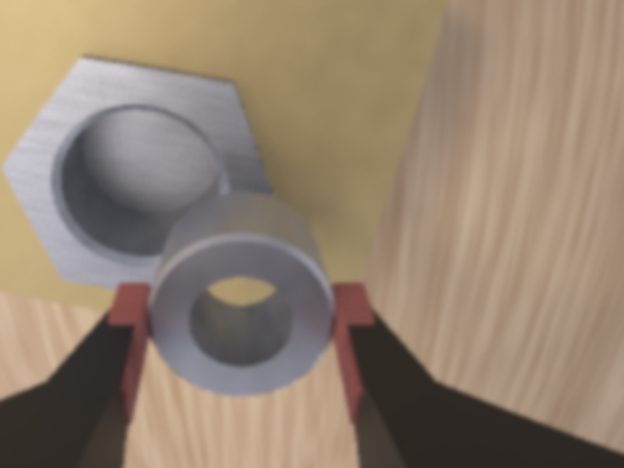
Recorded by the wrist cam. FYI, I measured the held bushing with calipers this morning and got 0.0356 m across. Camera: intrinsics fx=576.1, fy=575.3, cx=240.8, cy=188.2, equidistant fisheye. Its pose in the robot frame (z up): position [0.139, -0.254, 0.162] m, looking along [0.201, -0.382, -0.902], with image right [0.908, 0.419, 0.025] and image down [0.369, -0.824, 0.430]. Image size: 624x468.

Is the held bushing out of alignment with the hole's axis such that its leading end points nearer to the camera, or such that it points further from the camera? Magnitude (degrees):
8 degrees further
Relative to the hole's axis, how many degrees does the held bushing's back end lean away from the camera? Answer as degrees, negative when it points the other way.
-8
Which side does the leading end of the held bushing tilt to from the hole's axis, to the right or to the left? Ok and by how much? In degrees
3 degrees right
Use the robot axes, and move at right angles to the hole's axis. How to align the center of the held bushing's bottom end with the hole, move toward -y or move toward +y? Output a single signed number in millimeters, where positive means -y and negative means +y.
0
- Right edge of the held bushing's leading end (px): [318, 276]
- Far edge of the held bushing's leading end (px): [230, 333]
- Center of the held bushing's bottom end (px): [241, 267]
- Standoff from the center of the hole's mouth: 17 mm
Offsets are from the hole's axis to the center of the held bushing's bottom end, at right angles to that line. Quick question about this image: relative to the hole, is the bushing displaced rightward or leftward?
It's displaced rightward.
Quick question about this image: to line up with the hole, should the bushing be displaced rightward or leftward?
It should be displaced leftward.
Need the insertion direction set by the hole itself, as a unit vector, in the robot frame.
[0.00, 0.00, -1.00]
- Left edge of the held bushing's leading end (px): [163, 256]
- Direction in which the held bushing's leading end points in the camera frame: [0.00, -0.29, 0.96]
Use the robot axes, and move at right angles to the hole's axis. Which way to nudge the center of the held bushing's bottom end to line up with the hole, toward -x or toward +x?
-x
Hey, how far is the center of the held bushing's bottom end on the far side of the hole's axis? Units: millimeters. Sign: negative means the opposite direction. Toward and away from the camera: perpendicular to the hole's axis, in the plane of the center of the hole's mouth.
8
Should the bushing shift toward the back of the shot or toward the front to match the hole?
Toward the front
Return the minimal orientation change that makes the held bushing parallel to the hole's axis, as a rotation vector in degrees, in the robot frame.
[7, 5, 0]
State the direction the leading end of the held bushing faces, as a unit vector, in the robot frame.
[0.09, -0.13, -0.99]
